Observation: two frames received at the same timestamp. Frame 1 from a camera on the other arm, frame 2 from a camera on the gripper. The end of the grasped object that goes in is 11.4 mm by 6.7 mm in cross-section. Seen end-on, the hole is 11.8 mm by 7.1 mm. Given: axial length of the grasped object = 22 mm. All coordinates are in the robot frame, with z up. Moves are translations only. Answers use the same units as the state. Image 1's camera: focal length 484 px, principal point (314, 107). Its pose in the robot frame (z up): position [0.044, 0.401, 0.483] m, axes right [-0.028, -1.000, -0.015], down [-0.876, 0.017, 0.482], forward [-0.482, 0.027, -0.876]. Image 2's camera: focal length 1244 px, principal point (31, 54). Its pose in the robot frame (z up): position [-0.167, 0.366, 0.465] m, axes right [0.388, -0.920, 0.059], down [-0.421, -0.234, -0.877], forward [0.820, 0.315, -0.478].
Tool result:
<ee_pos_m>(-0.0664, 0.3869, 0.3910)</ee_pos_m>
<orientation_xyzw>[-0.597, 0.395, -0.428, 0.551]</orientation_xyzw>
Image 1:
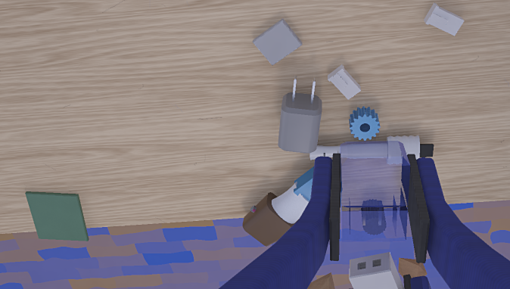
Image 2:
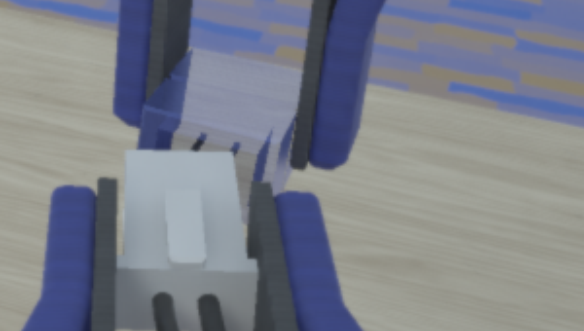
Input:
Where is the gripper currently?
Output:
(-0.0664, 0.3869, 0.3910)
